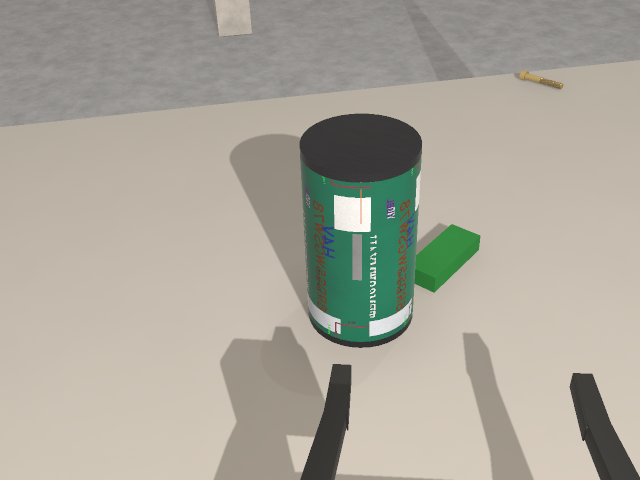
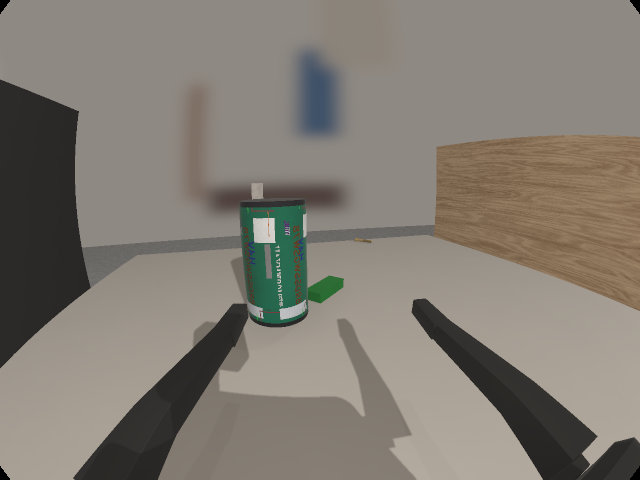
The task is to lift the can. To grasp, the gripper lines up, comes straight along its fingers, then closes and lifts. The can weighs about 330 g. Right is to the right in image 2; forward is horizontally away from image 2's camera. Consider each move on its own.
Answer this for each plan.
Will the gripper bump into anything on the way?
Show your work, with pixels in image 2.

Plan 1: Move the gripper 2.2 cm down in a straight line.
Path of the gripper's tip: (331, 310) to (331, 340)
Height above the table: 6.3 cm to 4.1 cm
Nothing is in the way.
Answer: No

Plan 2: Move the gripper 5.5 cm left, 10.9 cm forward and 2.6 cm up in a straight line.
Path of the gripper's tip: (331, 310) to (271, 232)
Height above the table: 6.3 cm to 8.9 cm
Nothing is in the way.
Answer: No

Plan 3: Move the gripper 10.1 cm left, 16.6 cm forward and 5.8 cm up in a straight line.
Path of the gripper's tip: (331, 310) to (243, 199)
Height above the table: 6.3 cm to 12.1 cm
After 14.3 cm, a finger hits the can at (305, 212).
Answer: Yes

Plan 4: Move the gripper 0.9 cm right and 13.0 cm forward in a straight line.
Path of the gripper's tip: (331, 310) to (334, 252)
Height above the table: 6.3 cm to 6.3 cm
After 8.1 cm, a finger hits the can at (270, 272).
Answer: Yes
